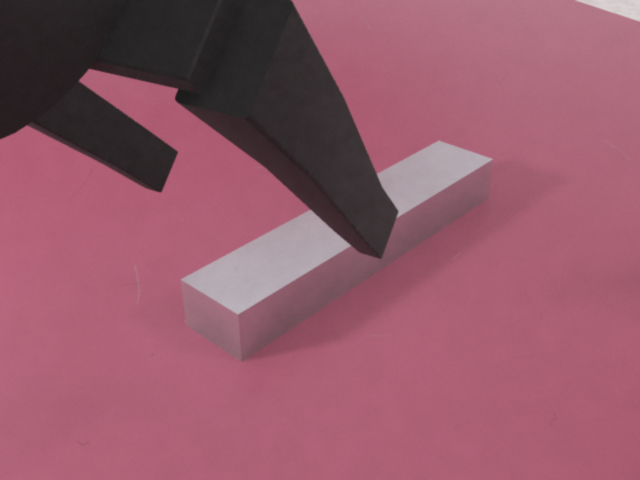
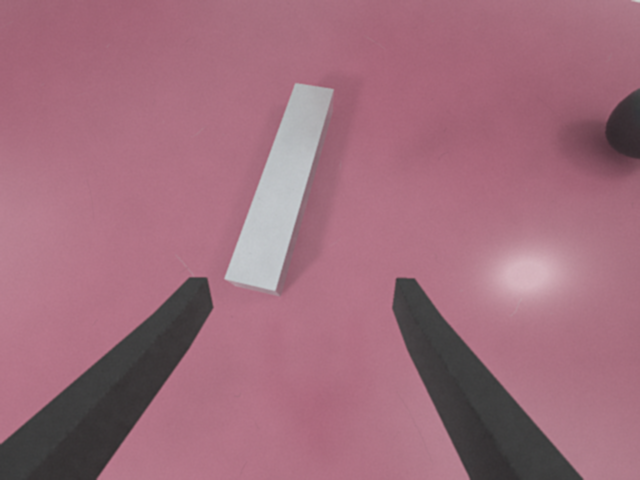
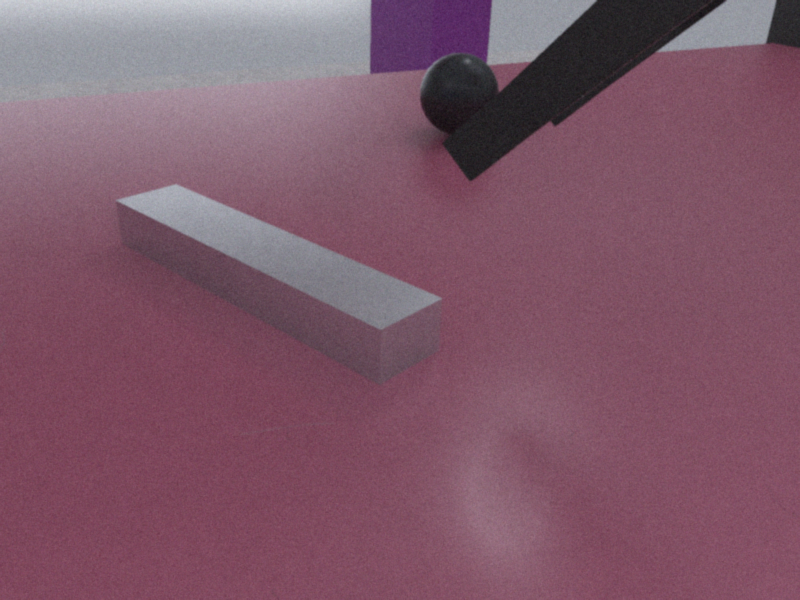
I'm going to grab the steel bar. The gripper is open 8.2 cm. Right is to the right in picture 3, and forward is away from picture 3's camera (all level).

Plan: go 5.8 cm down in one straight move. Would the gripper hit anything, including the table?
No
